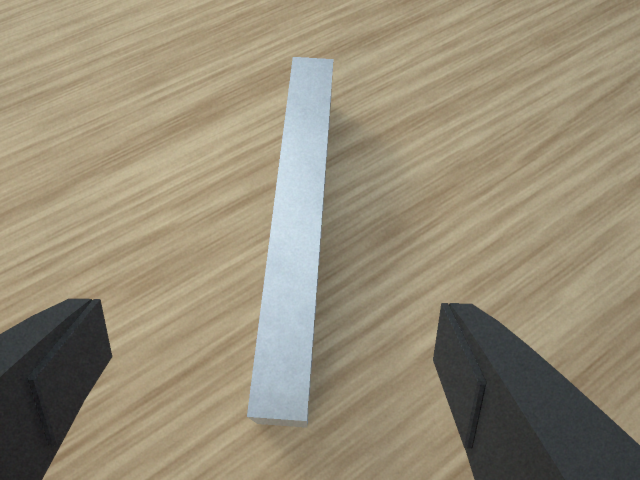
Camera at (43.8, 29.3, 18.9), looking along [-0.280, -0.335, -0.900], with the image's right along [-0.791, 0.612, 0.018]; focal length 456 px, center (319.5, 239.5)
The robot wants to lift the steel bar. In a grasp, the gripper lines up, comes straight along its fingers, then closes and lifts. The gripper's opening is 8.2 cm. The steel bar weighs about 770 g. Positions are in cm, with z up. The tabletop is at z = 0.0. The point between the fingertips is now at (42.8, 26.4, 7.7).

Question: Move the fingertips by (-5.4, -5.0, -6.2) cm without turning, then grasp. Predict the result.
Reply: It's held firmly, and lifts cleanly.

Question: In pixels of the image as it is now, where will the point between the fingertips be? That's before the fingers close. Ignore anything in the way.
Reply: (317, 204)

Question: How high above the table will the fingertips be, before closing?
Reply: 1.5 cm

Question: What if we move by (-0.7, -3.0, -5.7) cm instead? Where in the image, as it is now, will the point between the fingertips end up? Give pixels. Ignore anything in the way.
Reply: (252, 297)

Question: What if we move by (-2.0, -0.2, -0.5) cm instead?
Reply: (332, 285)
